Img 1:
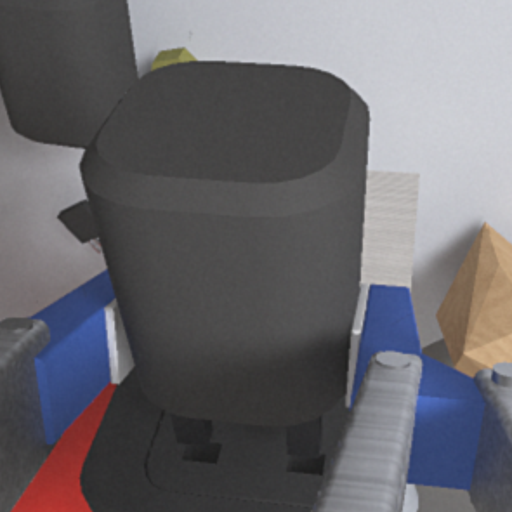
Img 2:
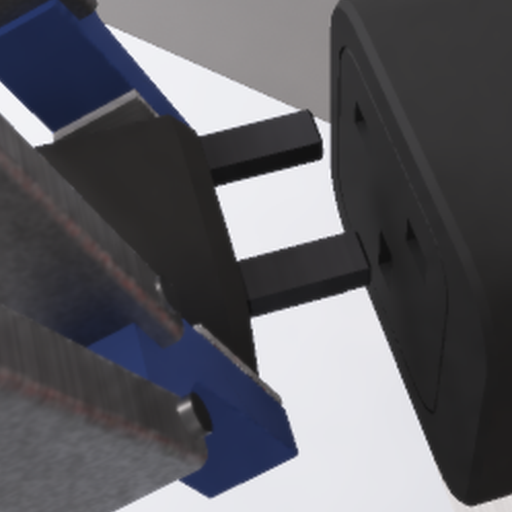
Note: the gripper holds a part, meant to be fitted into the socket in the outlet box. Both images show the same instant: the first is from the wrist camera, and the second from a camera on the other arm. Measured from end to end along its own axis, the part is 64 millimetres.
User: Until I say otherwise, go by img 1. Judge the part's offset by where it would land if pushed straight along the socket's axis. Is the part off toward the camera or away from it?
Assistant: toward
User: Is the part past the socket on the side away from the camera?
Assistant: No
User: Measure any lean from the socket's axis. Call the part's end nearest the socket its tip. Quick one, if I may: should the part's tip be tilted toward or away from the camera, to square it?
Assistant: Away
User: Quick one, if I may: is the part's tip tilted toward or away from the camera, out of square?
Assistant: Toward
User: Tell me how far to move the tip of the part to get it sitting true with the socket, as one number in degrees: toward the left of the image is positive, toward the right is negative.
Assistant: -2°
